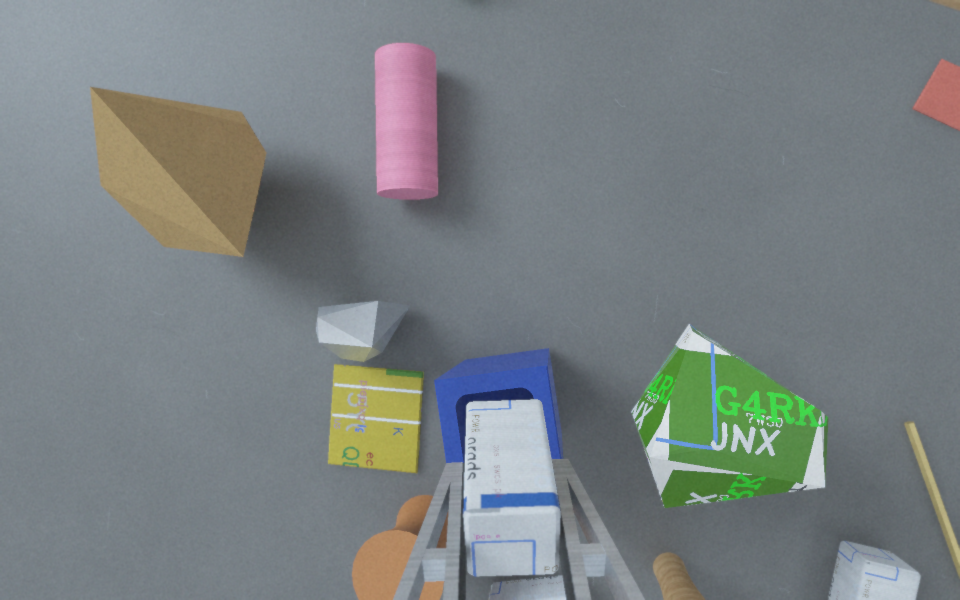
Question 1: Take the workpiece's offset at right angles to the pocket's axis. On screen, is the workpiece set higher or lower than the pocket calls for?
higher
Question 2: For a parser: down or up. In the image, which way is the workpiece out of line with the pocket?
up
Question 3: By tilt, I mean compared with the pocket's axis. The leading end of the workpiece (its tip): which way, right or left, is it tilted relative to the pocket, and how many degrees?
Left, 7°
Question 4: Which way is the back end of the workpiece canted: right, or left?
It's canted right.
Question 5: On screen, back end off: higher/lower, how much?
Lower, 26°
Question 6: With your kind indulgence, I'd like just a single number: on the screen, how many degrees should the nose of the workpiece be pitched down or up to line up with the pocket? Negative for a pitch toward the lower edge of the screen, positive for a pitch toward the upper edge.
-26°
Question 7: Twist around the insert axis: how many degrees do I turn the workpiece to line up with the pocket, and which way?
8°, counterclockwise
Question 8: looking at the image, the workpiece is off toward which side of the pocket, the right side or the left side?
the right side
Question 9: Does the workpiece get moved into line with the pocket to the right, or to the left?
left
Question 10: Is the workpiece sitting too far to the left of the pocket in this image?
No
